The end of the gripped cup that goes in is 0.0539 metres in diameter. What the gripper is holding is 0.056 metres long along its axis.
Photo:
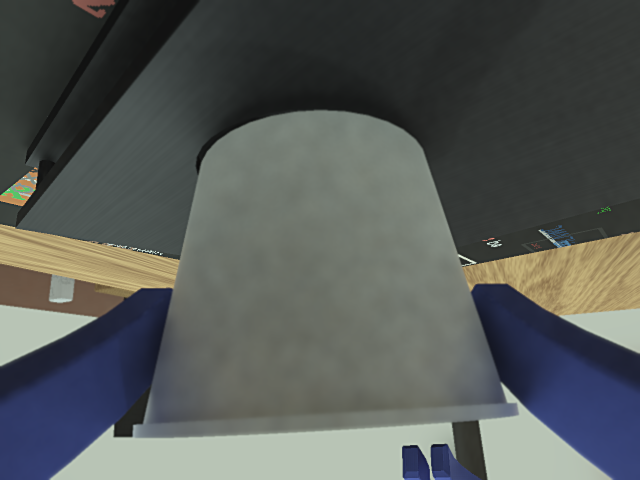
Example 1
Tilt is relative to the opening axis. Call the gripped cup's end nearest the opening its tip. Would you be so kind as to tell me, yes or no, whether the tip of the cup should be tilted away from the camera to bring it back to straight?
No

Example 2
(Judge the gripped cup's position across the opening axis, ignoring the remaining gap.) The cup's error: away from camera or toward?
Toward the camera.

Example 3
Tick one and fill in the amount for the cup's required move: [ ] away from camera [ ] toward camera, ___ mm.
Away from camera, 4.2 mm
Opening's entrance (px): (310, 173)
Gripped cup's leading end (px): (314, 180)
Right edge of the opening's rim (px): (419, 168)
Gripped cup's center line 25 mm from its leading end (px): (319, 278)
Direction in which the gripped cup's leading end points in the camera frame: [-0.05, -0.94, 0.34]
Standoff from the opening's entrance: 4.1 mm
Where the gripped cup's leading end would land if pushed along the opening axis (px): (313, 165)
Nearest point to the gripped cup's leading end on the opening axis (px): (310, 188)
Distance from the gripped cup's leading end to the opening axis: 4.3 mm
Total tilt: 3.8 degrees
